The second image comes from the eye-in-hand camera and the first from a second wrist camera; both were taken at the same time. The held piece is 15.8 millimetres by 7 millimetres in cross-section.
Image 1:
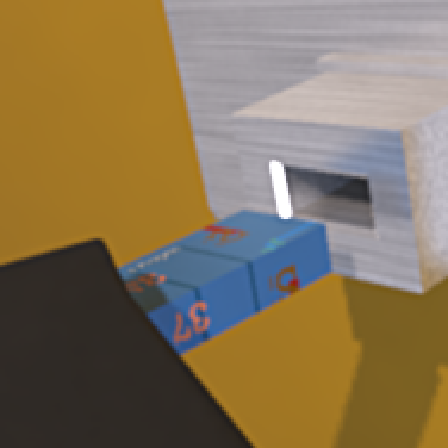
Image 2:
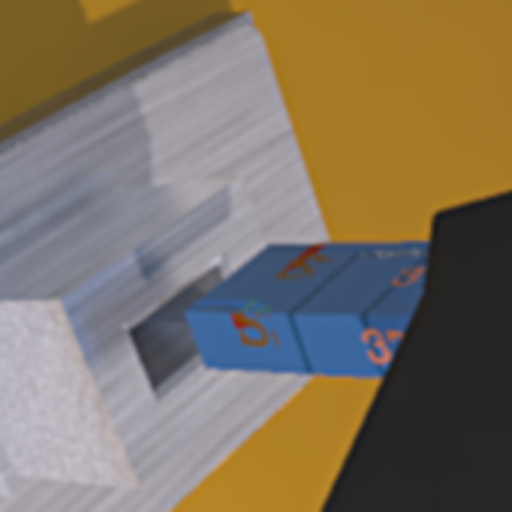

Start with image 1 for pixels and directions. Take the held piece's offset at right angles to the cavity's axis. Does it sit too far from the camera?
Yes.
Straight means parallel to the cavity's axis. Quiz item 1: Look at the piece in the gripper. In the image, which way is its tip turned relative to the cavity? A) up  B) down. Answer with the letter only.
B
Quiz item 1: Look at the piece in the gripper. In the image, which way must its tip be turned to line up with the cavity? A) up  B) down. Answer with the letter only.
A
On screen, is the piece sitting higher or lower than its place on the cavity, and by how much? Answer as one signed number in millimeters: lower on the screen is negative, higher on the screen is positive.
-2 mm
